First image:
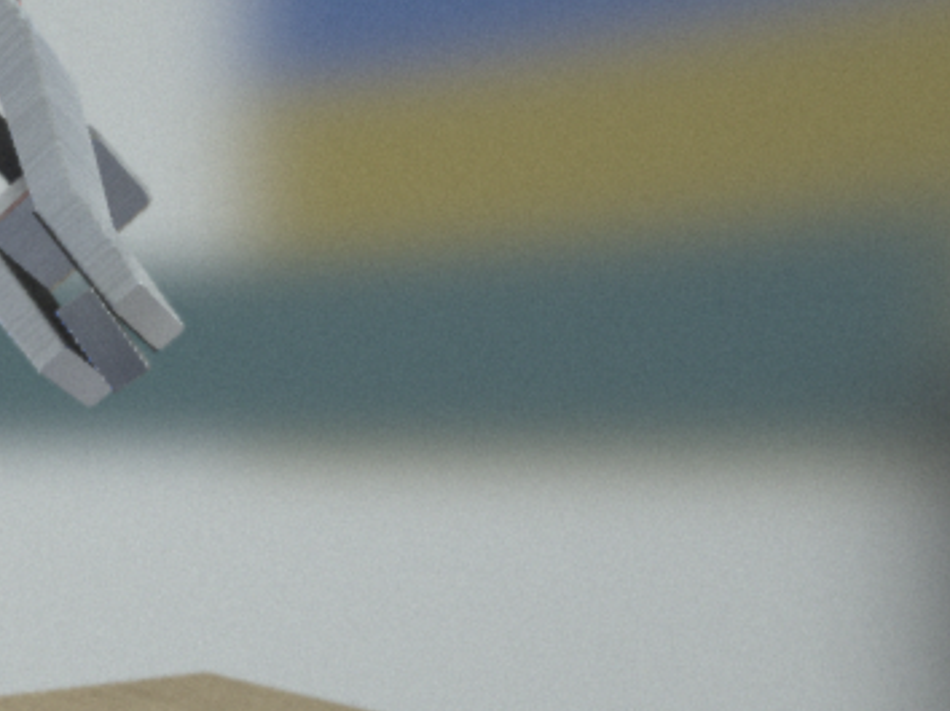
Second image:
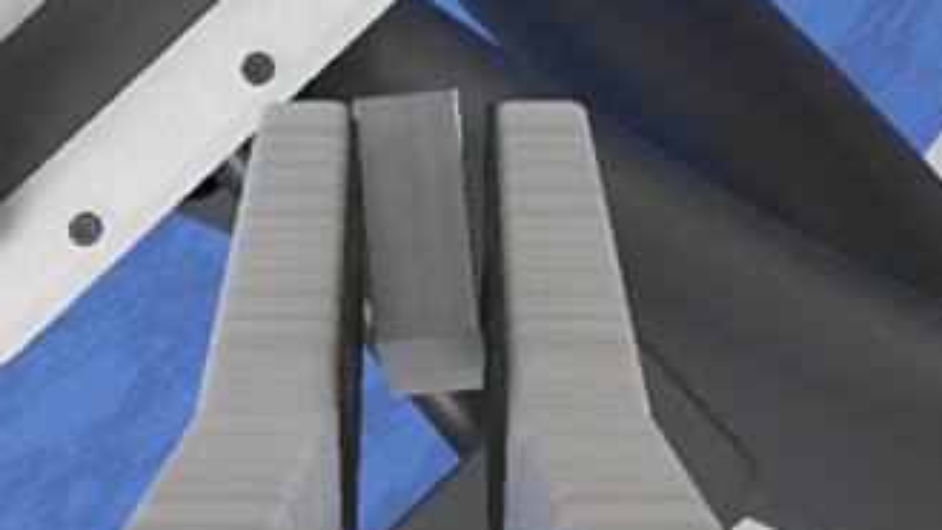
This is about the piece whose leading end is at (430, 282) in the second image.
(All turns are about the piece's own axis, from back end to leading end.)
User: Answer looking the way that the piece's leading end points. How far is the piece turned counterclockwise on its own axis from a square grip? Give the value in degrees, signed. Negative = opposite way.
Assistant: 5
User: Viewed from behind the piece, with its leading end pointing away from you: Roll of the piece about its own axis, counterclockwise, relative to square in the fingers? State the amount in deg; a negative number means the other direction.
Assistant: 5
